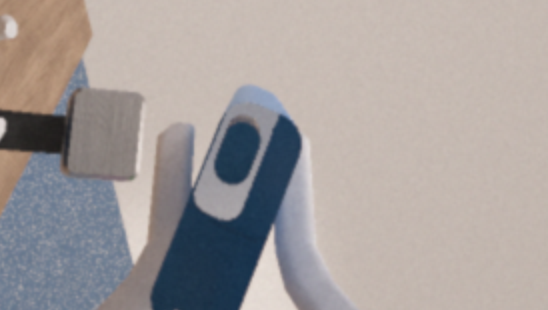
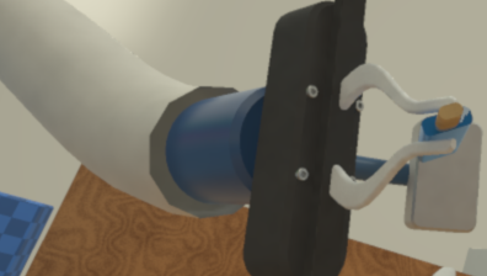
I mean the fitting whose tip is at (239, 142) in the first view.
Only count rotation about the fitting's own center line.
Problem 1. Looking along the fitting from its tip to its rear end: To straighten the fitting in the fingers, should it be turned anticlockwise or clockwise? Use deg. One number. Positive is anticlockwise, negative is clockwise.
-21.6
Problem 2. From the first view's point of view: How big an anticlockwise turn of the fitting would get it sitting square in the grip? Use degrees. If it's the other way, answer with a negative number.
21.6
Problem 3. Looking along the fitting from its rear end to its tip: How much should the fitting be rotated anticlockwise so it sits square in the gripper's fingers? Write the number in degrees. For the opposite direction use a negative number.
21.6
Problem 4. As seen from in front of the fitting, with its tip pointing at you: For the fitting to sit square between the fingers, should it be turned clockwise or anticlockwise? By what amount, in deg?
Clockwise, 21.6 deg
